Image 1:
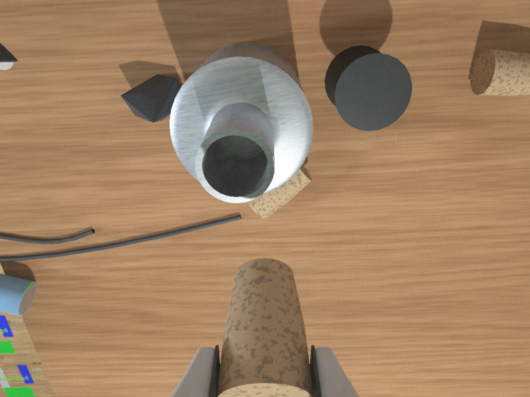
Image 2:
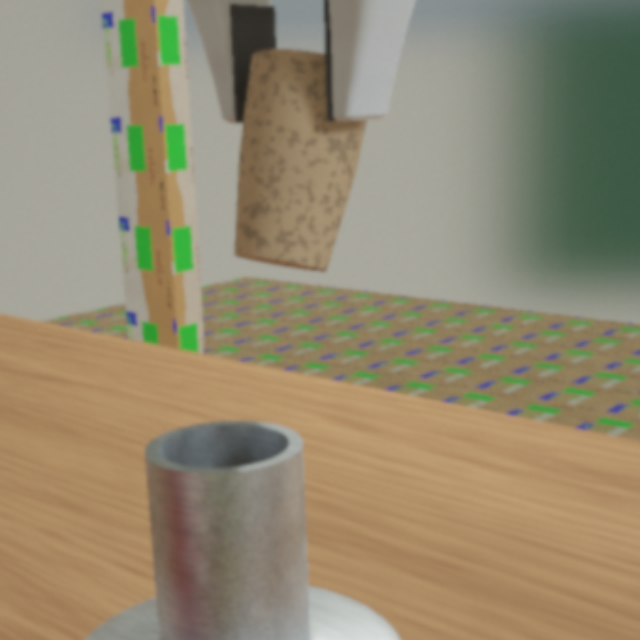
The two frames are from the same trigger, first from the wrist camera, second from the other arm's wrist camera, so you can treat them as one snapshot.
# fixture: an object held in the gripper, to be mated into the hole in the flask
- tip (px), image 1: [264, 276]
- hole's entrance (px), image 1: [235, 167]
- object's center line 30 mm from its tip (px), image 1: [264, 365]
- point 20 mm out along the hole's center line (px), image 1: [231, 190]
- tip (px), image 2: [280, 263]
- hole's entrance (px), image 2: [223, 444]
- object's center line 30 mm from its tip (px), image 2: [305, 117]
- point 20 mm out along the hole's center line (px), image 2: [217, 340]
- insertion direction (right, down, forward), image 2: [0.04, 0.97, 0.26]
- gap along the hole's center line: 29.5 mm
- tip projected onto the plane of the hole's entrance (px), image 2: [286, 401]
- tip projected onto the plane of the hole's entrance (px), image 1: [264, 230]
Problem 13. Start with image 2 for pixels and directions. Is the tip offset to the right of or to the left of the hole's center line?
right
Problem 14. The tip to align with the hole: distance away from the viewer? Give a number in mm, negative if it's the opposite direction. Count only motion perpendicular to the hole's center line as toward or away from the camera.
-26.2
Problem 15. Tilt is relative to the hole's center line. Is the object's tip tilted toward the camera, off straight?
Yes.
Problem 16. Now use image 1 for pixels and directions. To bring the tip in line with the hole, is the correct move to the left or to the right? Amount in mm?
left, 12.9 mm
